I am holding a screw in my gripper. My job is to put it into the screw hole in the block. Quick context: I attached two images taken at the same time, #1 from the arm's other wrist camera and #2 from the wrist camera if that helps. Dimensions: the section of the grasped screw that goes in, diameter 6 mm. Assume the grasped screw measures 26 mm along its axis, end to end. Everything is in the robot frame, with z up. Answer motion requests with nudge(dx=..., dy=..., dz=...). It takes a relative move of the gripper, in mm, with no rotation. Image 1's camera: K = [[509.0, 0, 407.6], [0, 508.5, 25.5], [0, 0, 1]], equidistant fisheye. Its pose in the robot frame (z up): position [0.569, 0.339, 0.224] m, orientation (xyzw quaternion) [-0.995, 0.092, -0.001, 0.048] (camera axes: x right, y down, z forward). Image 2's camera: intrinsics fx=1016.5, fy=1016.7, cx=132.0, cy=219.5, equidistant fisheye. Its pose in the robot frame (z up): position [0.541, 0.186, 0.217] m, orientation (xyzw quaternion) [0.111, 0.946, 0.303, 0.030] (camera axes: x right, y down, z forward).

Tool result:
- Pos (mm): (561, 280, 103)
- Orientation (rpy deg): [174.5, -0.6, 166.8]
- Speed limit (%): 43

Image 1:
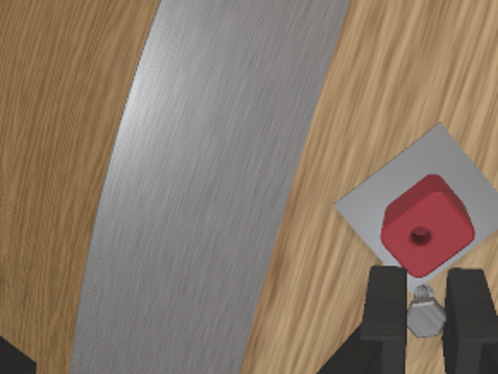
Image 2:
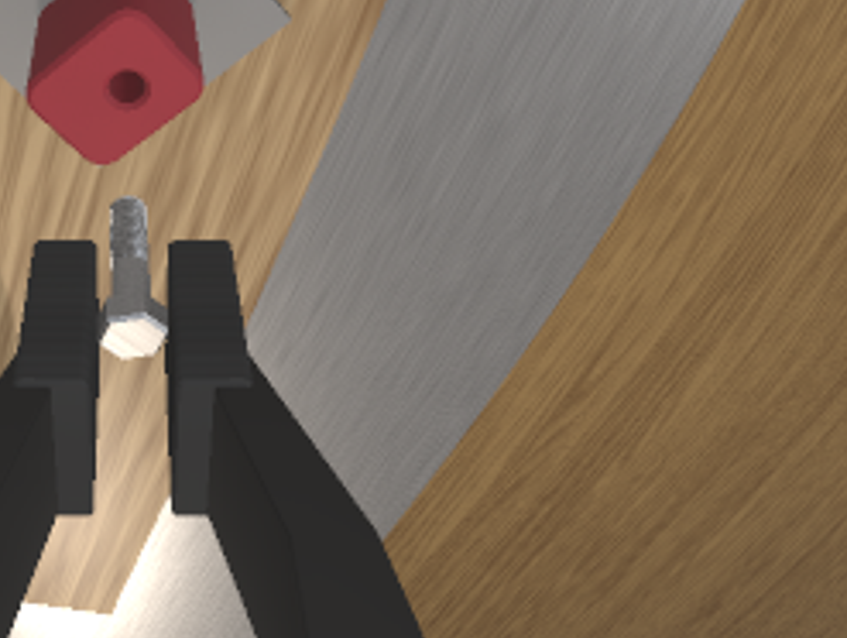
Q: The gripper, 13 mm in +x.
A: nudge(dx=13, dy=0, dz=0)
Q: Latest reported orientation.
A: [174.5, -0.6, 166.8]
